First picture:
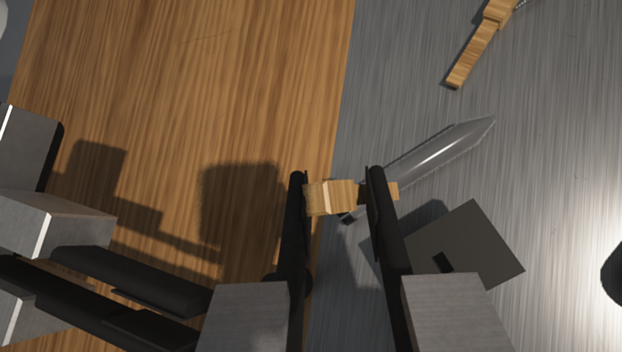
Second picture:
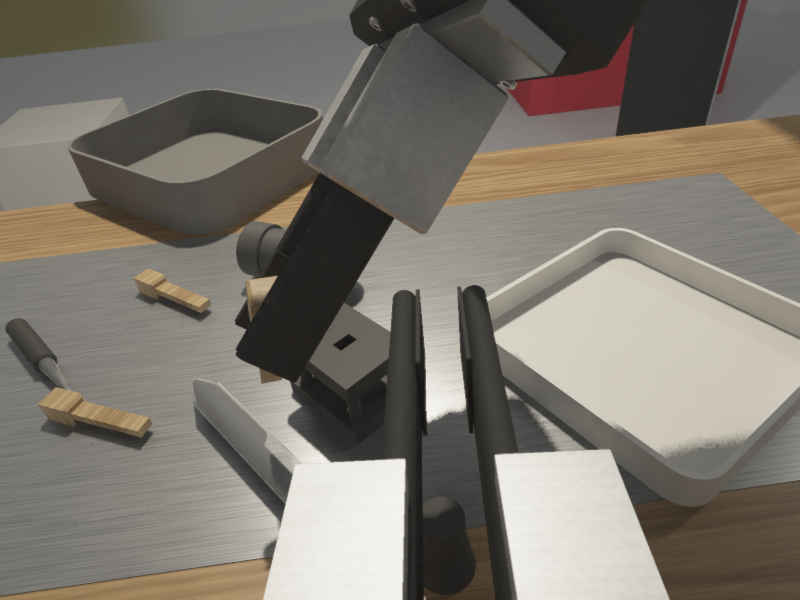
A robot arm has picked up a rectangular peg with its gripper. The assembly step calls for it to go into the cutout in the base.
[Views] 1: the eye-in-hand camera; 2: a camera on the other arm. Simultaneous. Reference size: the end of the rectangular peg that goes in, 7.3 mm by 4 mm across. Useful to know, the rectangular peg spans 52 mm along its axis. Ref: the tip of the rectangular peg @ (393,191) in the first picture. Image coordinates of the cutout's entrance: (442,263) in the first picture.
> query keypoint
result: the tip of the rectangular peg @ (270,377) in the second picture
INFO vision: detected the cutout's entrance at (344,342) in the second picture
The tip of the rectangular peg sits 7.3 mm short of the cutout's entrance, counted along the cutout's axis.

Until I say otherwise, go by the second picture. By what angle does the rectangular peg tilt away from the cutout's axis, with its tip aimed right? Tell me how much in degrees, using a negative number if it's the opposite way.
-9
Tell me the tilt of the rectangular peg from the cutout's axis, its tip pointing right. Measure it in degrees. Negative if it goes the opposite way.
-9
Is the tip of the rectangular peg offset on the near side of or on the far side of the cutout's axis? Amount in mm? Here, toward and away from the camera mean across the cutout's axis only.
16 mm to the near side
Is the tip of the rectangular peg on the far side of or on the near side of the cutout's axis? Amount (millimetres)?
16 mm to the near side
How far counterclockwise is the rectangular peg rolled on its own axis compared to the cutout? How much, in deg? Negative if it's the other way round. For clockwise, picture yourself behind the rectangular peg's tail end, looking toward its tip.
-27
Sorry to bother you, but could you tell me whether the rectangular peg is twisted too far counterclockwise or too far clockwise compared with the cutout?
Clockwise
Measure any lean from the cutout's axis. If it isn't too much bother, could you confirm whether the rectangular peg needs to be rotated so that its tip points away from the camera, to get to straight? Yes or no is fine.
No
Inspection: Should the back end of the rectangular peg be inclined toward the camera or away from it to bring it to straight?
The back end should be inclined 18° away from the camera.
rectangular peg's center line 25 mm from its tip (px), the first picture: (361,194)
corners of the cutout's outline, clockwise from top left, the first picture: (431,257), (442,251), (454,270), (442,276)
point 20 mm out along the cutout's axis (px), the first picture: (438,266)
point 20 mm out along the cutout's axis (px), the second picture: (337,303)
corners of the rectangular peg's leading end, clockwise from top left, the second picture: (259,374), (280,370), (282,379), (261,384)
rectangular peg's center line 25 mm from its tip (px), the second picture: (268,339)
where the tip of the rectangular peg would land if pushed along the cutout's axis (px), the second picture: (275,390)
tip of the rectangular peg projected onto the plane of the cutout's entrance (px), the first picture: (397,193)
